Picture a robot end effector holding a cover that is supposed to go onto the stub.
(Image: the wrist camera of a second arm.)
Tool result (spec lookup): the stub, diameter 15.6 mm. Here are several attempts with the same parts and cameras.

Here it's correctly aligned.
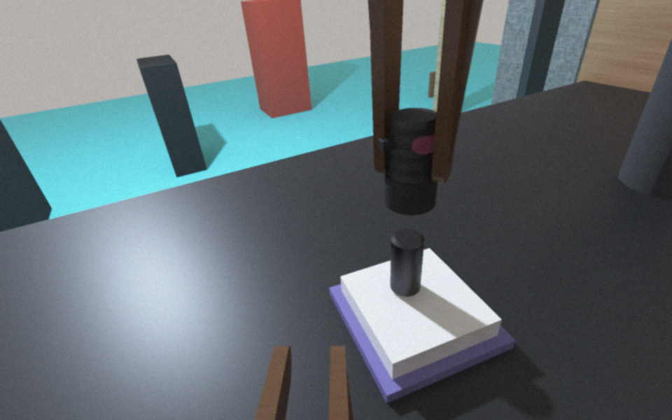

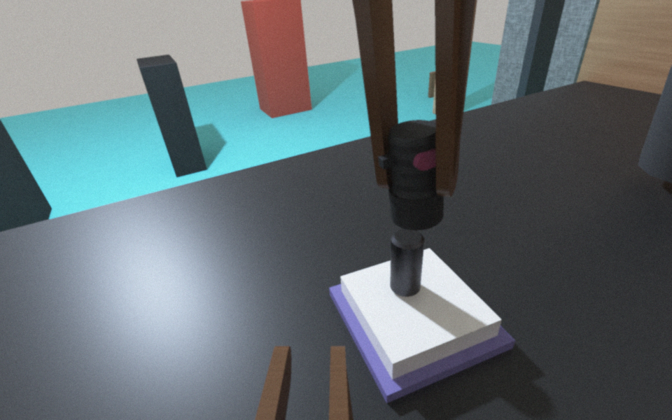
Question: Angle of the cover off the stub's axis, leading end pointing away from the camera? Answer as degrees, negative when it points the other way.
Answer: 3
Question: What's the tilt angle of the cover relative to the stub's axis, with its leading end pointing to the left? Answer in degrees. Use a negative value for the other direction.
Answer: -5
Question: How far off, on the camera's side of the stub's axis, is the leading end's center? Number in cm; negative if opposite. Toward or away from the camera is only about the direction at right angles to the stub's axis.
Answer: 0.63
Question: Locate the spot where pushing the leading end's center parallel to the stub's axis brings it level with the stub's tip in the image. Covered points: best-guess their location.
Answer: [414, 245]
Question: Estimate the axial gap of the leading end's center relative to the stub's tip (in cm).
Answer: 1.61 cm

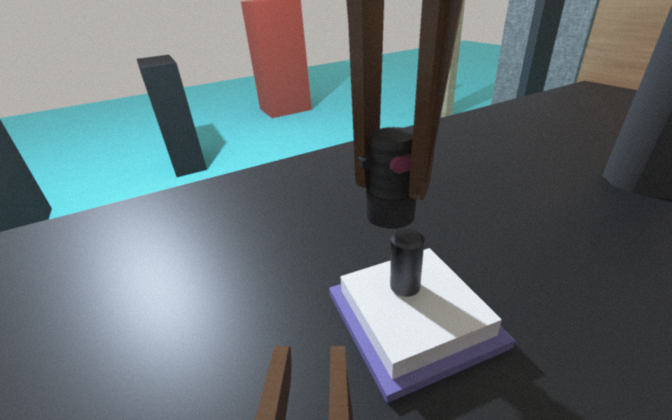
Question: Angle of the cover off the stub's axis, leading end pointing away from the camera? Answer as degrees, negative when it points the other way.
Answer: 0
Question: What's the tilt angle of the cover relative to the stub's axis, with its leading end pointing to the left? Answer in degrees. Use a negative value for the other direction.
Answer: 0
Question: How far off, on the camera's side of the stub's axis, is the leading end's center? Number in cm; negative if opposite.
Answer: -0.16
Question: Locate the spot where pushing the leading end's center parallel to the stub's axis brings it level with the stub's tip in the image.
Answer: [390, 233]
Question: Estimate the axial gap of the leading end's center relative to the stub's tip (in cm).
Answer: 1.03 cm
